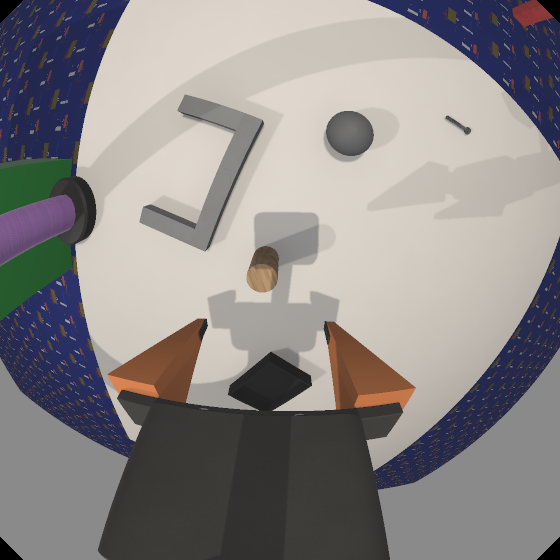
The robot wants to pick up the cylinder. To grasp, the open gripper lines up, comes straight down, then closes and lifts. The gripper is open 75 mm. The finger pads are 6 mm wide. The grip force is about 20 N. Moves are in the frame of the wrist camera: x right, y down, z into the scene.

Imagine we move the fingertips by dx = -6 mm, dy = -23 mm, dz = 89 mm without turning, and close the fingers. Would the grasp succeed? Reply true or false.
false
